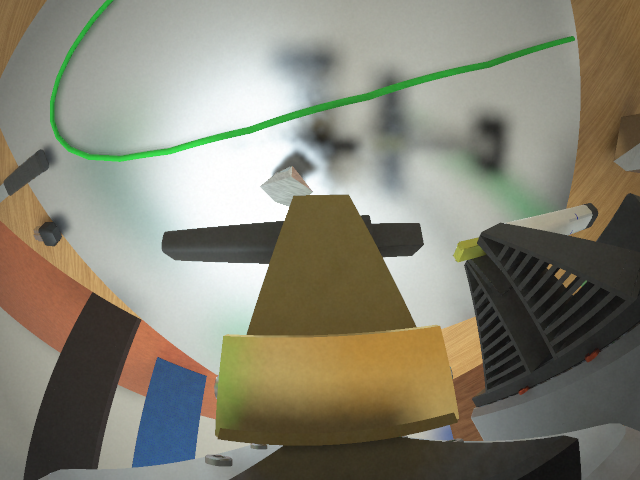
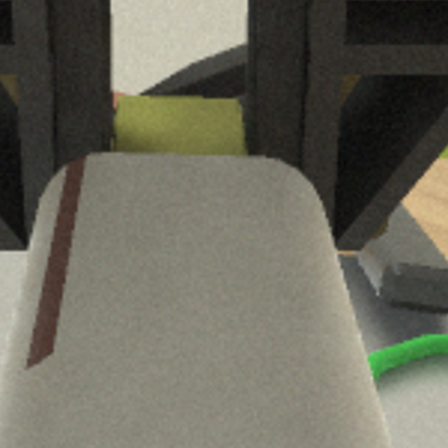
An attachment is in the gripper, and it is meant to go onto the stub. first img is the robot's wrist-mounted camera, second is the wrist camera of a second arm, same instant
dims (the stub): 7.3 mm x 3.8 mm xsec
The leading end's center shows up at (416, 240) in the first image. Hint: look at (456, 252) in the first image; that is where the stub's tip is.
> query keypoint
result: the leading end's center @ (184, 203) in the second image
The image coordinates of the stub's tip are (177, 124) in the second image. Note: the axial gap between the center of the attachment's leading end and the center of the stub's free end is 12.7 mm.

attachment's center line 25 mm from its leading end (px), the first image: (346, 241)
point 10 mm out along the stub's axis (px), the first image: (432, 258)
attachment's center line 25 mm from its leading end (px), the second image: (204, 155)
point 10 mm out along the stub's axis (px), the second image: (176, 86)
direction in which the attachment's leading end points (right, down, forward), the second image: [-0.07, 0.15, -0.99]
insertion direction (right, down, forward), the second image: [0.01, 0.27, -0.96]
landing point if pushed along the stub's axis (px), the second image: (186, 262)
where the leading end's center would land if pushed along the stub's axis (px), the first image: (445, 234)
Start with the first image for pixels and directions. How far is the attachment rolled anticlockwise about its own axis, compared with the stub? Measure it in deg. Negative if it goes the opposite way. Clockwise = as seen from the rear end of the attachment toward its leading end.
-23
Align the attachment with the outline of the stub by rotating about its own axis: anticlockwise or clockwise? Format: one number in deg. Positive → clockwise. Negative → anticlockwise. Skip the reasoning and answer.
-23
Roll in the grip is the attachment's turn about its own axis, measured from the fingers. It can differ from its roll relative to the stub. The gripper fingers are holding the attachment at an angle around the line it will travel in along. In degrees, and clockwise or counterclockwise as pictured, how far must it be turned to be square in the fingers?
18 degrees, counterclockwise
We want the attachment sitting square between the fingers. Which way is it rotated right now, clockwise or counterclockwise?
Right now it's rotated clockwise, by 18°.
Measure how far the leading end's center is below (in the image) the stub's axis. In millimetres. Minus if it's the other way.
-7.4
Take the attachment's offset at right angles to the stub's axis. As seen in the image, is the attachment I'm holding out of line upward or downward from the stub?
upward
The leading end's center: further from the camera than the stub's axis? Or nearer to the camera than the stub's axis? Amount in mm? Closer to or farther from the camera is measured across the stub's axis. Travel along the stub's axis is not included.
4.8 mm further
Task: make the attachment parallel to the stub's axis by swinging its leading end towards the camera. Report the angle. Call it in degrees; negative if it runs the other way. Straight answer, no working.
-1
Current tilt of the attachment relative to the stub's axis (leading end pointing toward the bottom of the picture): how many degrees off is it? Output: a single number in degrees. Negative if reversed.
9
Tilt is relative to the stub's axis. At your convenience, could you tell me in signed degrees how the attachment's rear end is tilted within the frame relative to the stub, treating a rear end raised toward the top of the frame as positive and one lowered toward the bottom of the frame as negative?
+9°
